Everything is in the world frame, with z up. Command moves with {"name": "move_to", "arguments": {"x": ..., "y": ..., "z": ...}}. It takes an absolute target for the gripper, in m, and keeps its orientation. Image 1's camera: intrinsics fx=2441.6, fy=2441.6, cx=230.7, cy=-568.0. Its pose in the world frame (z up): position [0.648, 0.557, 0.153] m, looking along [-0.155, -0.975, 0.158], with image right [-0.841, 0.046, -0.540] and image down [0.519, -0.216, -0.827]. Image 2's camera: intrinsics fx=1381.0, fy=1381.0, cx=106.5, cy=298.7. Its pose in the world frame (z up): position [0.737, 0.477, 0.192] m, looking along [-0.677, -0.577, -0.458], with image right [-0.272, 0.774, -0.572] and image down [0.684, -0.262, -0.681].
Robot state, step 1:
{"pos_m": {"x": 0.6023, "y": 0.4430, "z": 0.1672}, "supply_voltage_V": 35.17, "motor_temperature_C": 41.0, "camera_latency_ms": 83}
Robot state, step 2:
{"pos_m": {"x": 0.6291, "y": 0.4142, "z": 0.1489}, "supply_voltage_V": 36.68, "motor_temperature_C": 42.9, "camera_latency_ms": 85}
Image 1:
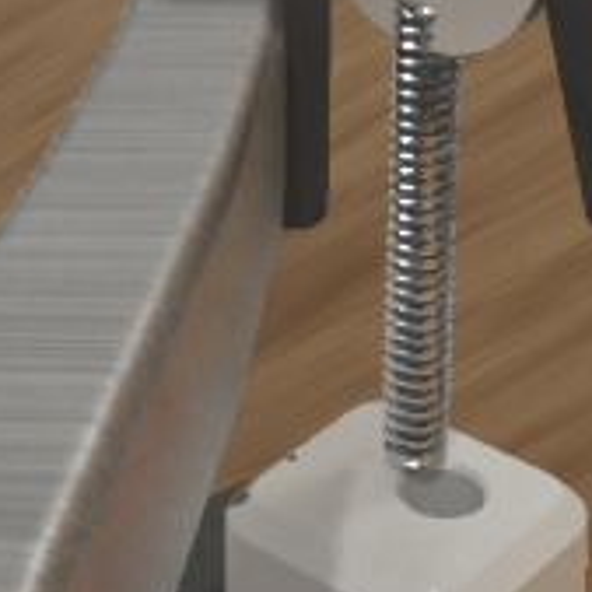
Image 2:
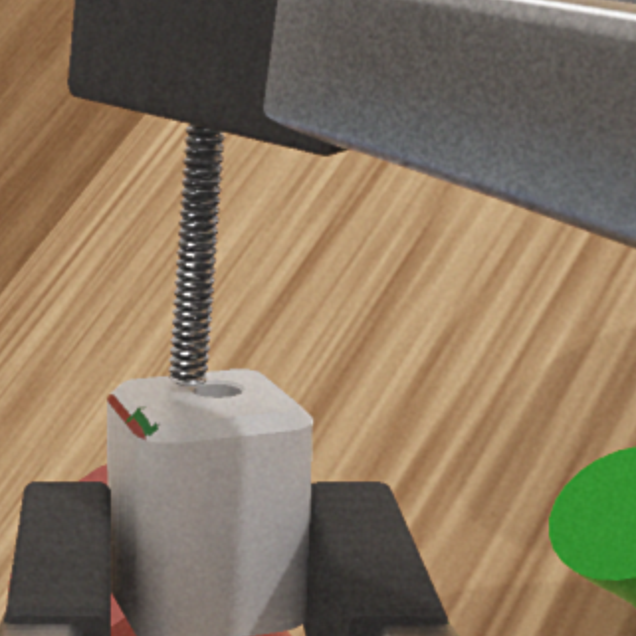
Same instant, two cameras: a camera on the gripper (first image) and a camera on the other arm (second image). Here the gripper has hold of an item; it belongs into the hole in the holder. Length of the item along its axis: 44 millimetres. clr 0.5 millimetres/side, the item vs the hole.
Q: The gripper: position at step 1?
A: {"x": 0.6023, "y": 0.4430, "z": 0.1672}
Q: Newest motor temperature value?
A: 42.9 C
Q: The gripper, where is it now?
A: {"x": 0.6291, "y": 0.4142, "z": 0.1489}
